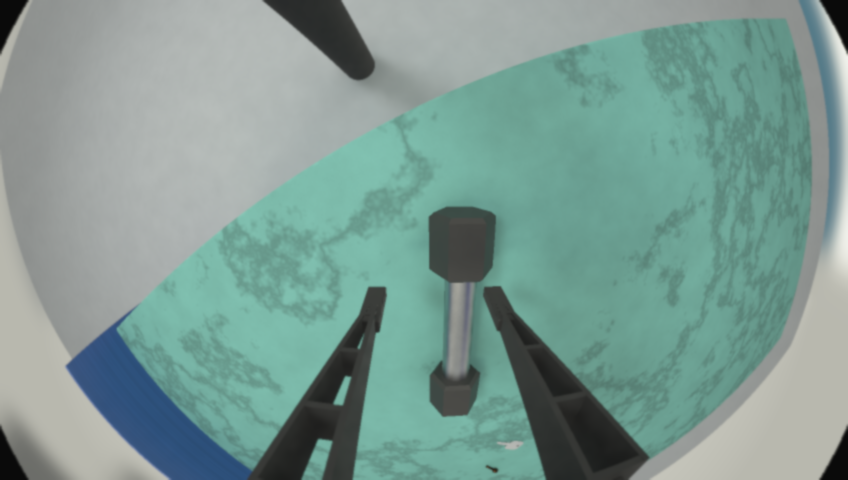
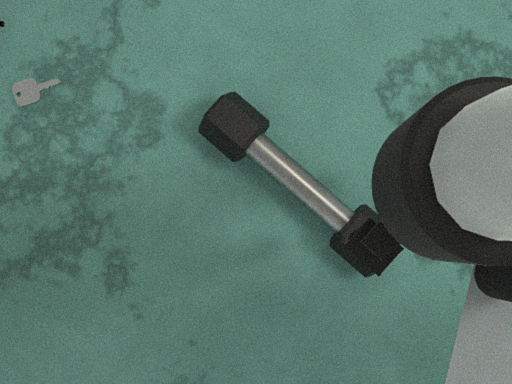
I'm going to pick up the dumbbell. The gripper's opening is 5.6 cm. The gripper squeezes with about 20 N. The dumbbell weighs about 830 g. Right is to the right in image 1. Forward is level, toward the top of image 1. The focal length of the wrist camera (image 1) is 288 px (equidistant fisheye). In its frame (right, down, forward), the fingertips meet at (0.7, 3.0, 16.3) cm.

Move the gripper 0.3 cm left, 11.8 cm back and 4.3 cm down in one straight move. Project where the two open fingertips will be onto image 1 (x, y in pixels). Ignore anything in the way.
(396, 380) and (457, 379)

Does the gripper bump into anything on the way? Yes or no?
Yes
